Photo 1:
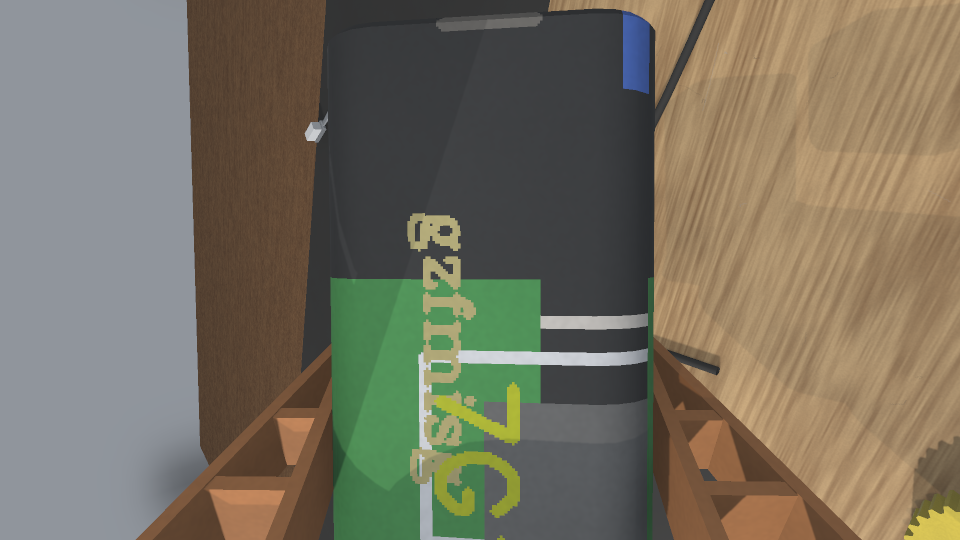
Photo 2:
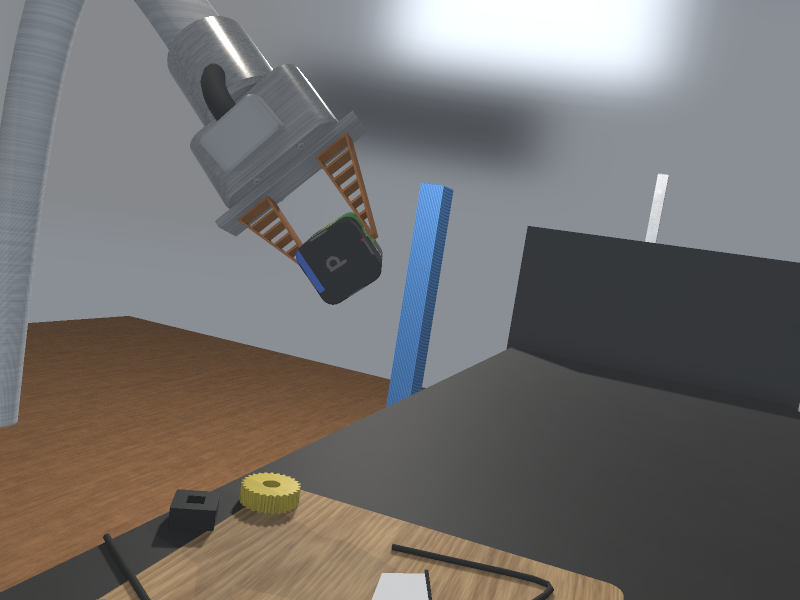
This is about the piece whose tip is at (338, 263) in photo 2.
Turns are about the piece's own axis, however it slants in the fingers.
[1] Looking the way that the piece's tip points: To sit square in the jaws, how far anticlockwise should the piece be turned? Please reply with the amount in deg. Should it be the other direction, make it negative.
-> -5
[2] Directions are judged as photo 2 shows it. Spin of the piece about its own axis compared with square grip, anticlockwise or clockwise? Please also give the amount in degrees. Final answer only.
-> Clockwise, 5°
